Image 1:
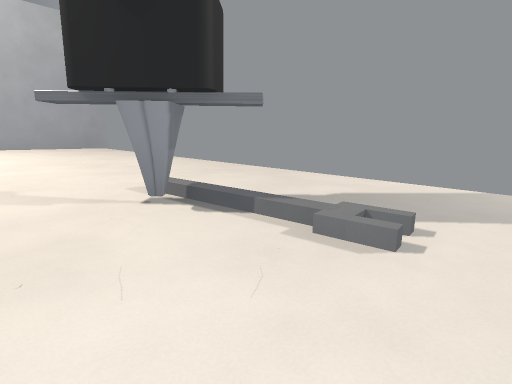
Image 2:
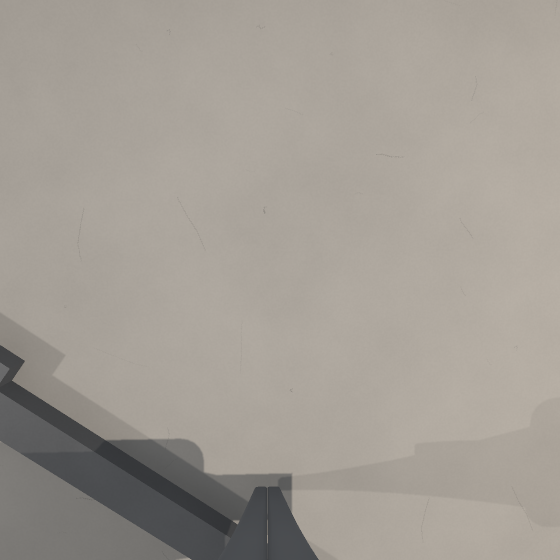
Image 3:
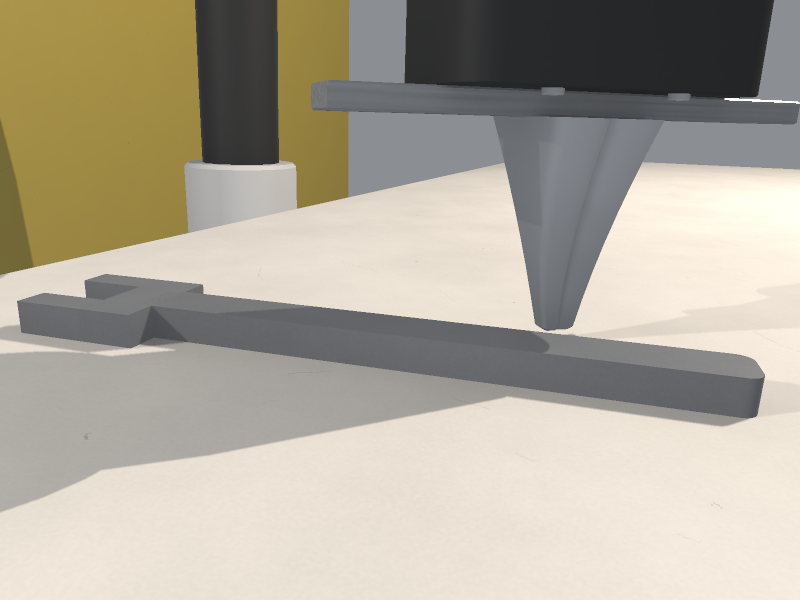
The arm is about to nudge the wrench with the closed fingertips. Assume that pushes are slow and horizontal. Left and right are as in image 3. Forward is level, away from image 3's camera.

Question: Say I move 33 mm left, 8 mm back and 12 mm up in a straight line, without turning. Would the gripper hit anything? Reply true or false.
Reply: false
